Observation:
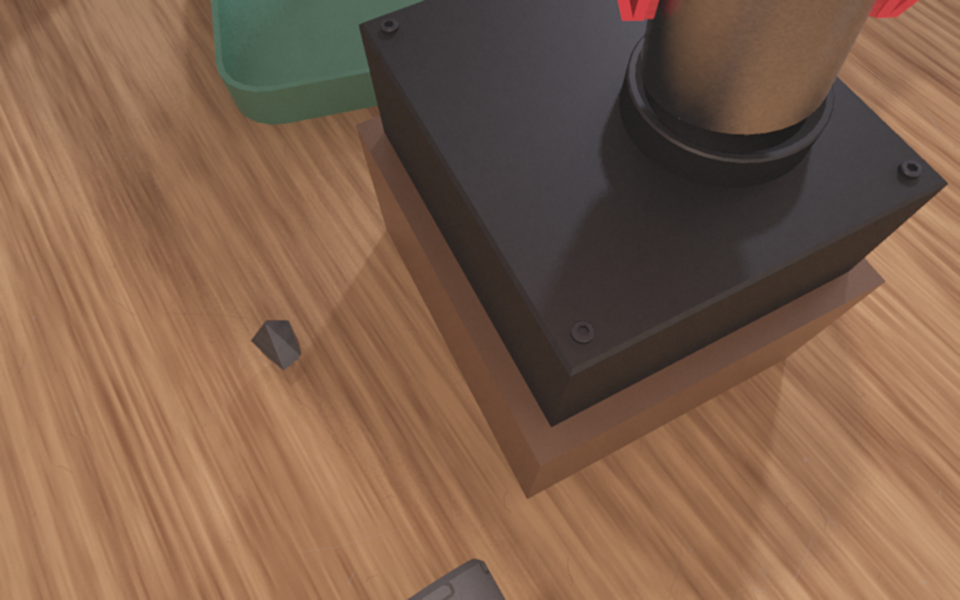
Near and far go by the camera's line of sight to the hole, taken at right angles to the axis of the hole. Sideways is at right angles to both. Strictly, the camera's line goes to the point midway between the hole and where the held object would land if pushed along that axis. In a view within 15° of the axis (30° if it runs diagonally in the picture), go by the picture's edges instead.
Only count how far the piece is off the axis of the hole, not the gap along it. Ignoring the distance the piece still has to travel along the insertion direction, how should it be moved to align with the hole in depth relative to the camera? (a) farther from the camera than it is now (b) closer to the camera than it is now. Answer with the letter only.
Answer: a
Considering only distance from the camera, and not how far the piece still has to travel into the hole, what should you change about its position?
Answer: Move it farther from the camera
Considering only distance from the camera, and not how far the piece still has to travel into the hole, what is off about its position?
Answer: It is too close to the camera
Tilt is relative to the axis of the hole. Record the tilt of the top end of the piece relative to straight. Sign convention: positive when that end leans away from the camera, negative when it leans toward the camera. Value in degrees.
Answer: 2°
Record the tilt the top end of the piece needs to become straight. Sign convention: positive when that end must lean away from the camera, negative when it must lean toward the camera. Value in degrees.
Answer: -2°
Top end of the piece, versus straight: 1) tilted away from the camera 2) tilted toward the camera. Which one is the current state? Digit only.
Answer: 1
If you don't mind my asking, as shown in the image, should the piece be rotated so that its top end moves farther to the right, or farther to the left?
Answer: Its top end should move 5° farther to the right.
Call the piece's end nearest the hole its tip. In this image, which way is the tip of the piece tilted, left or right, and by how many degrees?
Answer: Right, 5 degrees
